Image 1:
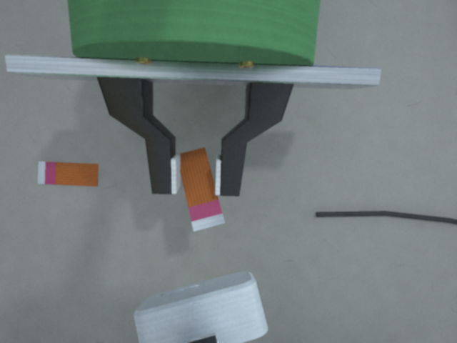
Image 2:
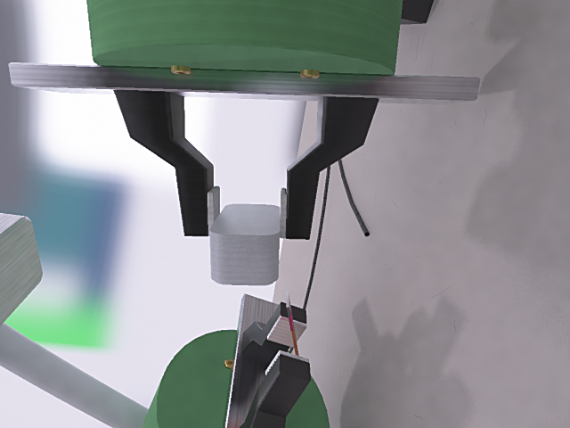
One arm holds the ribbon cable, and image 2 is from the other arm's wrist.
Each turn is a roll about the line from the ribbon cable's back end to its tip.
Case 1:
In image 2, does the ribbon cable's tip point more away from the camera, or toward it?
Toward
